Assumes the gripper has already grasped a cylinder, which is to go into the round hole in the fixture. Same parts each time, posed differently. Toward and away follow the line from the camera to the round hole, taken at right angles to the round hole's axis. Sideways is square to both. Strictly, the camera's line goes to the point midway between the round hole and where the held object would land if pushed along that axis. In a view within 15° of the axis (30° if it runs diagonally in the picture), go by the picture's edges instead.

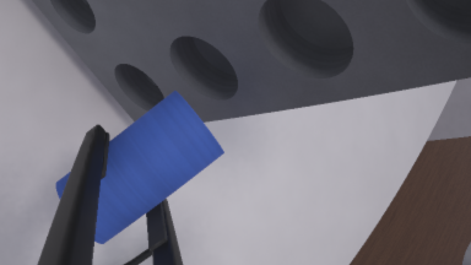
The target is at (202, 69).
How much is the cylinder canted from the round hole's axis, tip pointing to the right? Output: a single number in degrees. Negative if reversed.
11

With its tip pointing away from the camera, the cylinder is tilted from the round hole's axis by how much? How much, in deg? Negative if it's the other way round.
-26

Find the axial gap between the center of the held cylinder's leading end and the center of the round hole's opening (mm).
18.6 mm

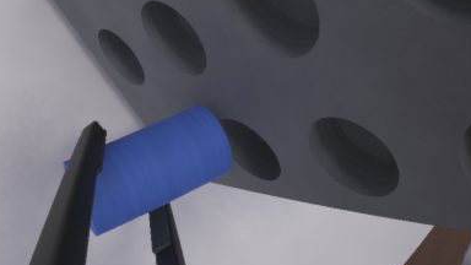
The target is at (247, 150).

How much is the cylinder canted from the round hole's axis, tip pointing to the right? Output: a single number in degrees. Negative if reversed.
17

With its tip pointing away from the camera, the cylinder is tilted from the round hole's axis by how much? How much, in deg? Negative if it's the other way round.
3

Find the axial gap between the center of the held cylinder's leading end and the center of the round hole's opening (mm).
4.8 mm

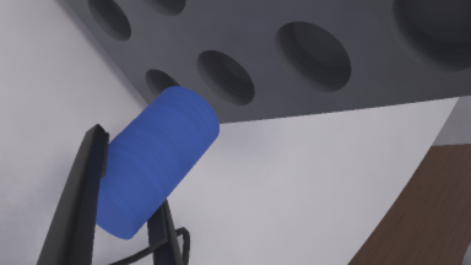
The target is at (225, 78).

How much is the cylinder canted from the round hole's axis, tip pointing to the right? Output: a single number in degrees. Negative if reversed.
0

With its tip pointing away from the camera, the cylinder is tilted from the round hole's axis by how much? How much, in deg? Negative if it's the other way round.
10

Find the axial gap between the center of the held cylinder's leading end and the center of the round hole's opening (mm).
29.2 mm

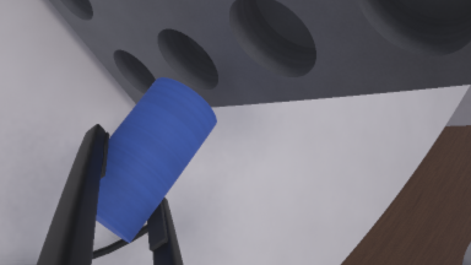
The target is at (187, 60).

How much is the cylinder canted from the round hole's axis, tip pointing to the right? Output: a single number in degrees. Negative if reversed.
-6

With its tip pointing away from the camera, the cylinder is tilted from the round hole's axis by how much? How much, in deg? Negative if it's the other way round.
-1

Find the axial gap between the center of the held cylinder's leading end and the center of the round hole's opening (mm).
14.2 mm

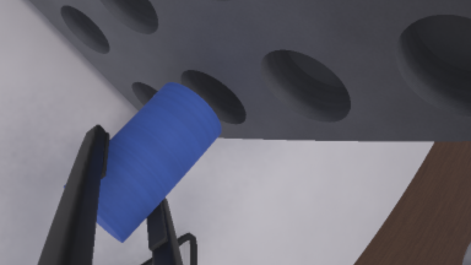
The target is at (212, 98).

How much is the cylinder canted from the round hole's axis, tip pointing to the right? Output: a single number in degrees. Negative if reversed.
4

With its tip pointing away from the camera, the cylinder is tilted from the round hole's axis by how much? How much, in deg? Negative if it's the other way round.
2

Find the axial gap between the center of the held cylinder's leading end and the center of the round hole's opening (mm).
10.0 mm

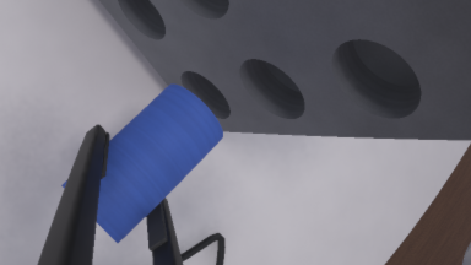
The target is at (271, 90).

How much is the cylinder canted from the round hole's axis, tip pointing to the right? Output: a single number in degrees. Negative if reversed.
2

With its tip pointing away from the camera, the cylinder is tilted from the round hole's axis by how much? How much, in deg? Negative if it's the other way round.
-2

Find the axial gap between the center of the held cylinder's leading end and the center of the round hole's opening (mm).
27.9 mm

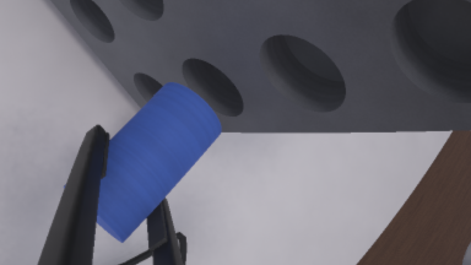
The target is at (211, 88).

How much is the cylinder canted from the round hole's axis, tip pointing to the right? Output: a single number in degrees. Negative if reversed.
0

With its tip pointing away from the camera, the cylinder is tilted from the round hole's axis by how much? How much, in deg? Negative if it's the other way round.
0

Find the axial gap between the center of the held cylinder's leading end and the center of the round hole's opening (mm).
14.2 mm

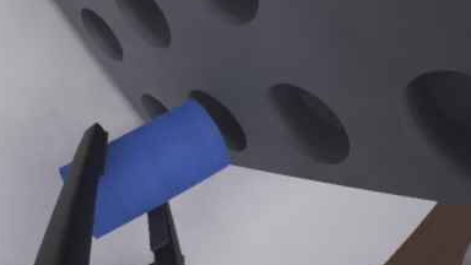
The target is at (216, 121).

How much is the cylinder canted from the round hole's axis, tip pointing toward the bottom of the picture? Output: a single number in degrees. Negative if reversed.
14

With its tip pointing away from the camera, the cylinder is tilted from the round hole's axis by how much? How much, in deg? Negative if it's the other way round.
-5

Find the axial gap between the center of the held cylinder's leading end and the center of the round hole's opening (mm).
7.4 mm
